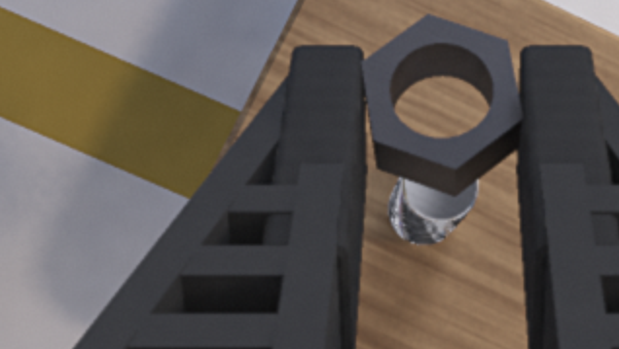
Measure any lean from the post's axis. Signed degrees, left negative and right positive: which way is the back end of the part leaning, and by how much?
-7°
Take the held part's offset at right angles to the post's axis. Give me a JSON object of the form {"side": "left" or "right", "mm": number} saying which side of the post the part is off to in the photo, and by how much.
{"side": "left", "mm": 2.1}
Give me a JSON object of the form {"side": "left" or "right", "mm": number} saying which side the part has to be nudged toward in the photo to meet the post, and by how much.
{"side": "right", "mm": 2.1}
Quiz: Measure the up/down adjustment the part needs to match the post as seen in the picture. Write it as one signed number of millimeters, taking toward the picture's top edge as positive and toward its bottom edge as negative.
-2.2 mm
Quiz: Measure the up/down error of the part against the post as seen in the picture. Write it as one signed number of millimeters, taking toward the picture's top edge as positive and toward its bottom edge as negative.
+2.2 mm
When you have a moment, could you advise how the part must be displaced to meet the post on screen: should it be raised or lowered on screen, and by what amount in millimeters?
Lowered, 2.2 mm
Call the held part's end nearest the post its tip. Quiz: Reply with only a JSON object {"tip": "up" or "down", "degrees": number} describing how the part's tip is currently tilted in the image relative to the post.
{"tip": "down", "degrees": 11}
